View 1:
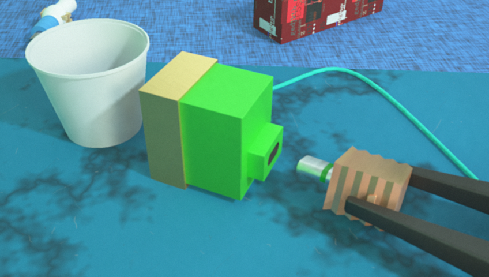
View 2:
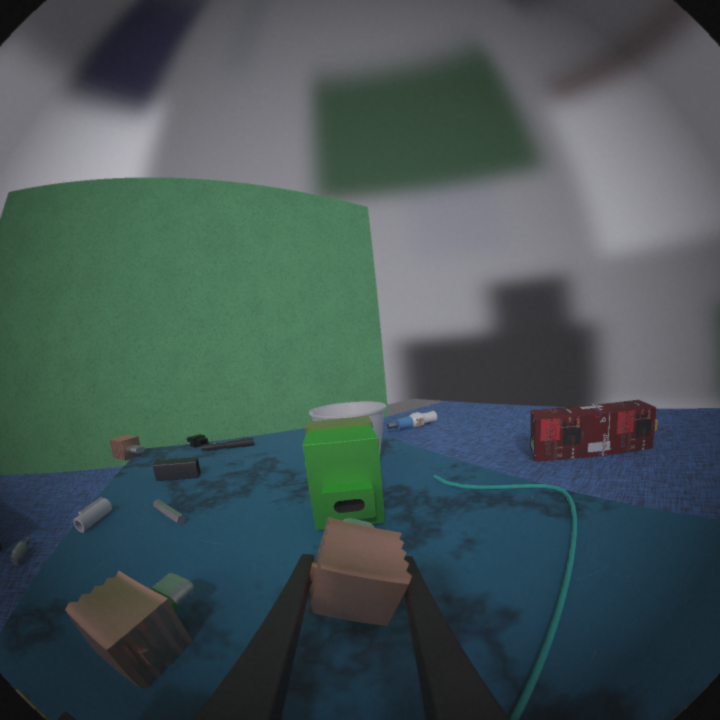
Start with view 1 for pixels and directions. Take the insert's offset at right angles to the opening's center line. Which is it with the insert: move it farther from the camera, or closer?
Move it closer to the camera, 5.3 mm.

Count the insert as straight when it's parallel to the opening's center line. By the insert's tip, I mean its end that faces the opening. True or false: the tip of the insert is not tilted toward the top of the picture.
False

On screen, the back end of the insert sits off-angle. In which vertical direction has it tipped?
Down

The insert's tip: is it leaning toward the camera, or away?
away

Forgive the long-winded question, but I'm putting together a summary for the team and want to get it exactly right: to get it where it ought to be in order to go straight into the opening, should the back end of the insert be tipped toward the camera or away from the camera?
Away

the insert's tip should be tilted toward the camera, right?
yes

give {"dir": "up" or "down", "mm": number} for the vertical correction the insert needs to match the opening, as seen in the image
{"dir": "up", "mm": 1.1}
